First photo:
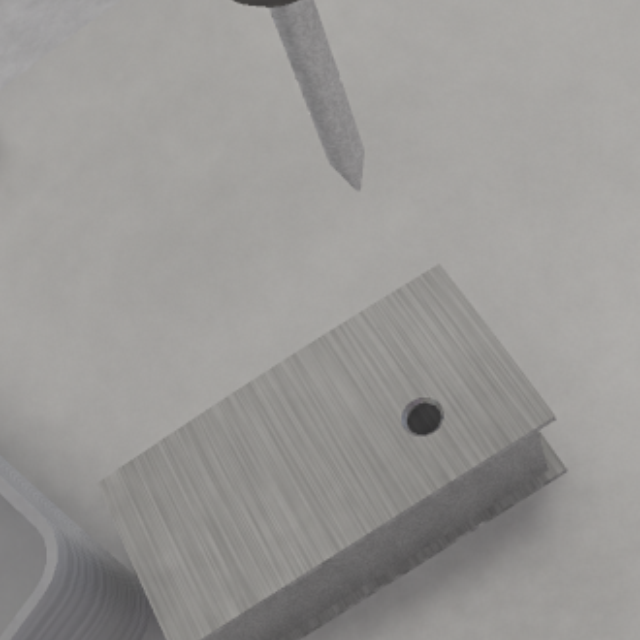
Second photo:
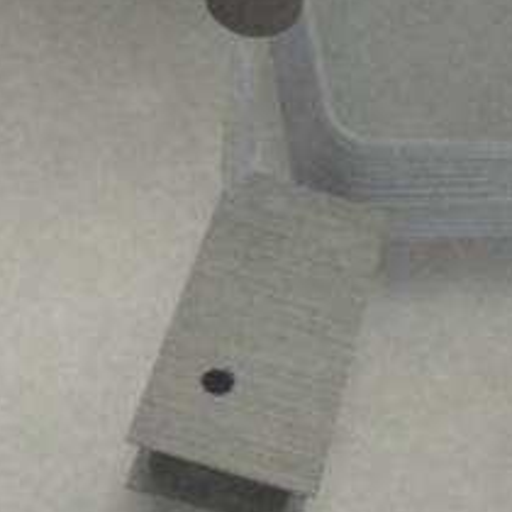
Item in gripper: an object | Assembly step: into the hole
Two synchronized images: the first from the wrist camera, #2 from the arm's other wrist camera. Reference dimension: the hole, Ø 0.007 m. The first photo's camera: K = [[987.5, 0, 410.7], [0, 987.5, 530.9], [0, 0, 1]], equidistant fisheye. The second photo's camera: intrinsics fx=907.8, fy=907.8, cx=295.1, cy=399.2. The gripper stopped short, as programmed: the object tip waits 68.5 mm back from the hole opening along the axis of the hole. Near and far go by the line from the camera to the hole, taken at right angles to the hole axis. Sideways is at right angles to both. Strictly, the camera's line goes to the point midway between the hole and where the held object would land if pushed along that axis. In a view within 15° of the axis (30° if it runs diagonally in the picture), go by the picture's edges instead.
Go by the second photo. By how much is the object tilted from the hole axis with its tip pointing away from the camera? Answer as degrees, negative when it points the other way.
2.3
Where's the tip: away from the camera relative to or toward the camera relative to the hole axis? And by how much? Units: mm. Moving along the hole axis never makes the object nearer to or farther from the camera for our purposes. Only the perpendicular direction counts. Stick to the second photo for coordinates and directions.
Toward, 5.5 mm
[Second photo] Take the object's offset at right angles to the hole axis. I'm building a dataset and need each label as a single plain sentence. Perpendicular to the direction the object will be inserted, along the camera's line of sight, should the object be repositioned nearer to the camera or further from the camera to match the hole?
It should be repositioned further from the camera.
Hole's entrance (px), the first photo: [422, 416]
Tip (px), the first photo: [358, 189]
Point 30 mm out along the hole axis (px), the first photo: [384, 340]
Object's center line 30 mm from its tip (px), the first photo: [300, 28]
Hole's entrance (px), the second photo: [217, 379]
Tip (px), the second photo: [232, 199]
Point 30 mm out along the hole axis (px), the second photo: [231, 307]
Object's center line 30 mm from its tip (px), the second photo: [247, 57]
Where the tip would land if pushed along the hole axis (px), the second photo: [199, 397]
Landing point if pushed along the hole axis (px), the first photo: [454, 409]
